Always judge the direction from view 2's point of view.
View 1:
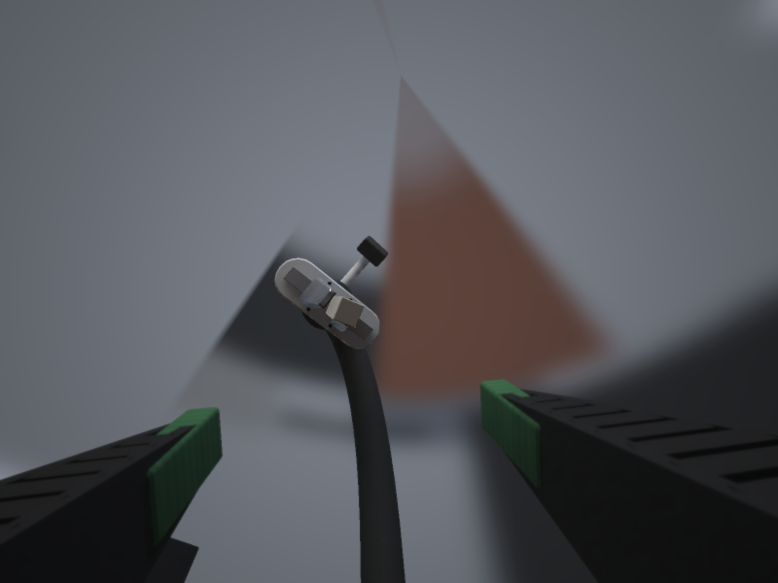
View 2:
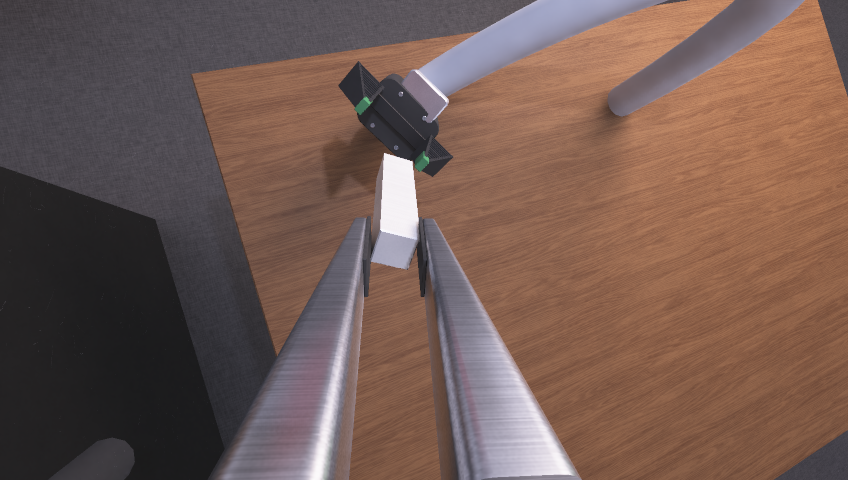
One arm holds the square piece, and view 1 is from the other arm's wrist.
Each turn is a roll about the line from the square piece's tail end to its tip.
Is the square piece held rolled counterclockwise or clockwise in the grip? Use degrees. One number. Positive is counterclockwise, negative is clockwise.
-16
